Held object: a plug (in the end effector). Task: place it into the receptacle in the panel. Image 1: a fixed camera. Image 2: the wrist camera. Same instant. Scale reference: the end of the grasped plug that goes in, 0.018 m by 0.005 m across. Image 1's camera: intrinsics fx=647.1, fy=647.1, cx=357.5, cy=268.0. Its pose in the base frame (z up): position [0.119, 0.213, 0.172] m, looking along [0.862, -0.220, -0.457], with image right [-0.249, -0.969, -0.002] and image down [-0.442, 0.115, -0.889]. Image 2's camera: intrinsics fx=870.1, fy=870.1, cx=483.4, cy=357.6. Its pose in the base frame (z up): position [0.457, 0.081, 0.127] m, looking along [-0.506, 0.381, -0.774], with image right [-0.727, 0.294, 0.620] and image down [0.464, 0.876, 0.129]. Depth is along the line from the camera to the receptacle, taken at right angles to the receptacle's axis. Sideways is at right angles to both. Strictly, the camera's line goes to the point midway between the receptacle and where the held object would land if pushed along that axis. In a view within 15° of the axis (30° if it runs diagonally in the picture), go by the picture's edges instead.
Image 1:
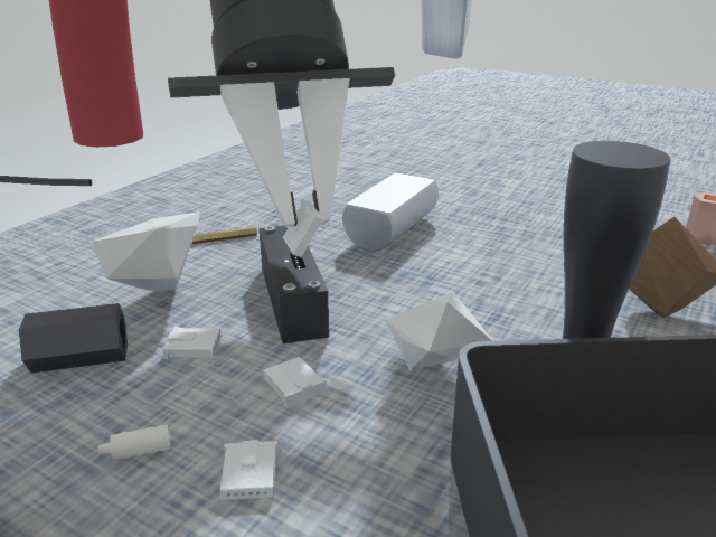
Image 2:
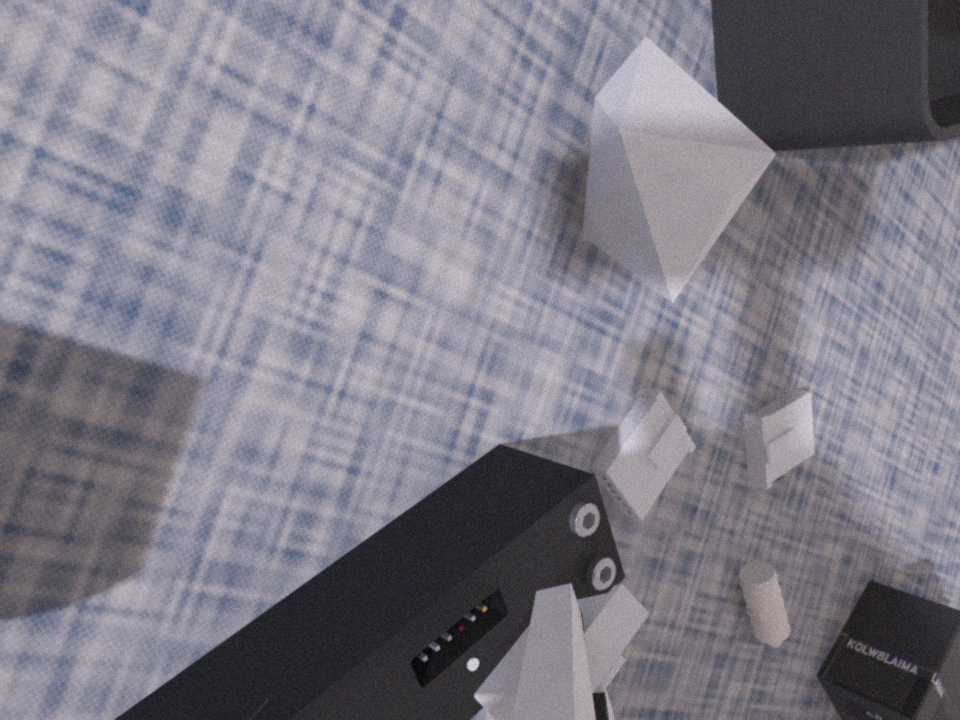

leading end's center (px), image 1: [291, 247]
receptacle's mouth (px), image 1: [297, 260]
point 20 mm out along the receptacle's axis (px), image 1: [295, 224]
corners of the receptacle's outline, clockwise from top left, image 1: [289, 253], [300, 252], [306, 268], [295, 269]
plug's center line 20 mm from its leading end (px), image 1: [310, 213]
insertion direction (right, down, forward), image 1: [0.00, 0.89, 0.46]
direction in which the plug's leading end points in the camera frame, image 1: [-0.49, 0.82, 0.29]
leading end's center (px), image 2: [521, 660]
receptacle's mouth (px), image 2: [461, 636]
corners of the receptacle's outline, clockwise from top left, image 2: [409, 661], [499, 586], [509, 614], [421, 689]
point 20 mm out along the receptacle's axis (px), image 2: [548, 691]
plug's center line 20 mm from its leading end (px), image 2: [586, 654]
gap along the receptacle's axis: 9.1 mm
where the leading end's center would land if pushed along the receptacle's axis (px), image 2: [483, 637]
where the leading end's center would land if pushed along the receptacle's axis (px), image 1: [292, 264]
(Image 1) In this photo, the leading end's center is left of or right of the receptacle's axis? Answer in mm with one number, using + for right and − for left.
-2.6
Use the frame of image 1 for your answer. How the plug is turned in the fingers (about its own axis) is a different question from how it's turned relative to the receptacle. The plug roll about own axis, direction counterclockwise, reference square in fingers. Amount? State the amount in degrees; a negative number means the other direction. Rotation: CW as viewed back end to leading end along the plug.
9
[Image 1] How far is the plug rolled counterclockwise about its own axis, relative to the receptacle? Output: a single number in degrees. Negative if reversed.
9
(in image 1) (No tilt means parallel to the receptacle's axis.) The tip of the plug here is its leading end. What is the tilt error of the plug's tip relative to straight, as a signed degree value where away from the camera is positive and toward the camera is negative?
-4°
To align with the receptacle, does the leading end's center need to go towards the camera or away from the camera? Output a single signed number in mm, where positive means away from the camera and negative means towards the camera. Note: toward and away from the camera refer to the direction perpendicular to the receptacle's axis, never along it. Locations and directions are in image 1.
3.8
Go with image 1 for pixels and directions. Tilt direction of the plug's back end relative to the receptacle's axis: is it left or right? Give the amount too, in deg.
right, 30 degrees
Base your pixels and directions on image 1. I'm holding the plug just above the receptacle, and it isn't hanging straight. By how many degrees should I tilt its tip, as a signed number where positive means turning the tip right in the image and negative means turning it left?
30°
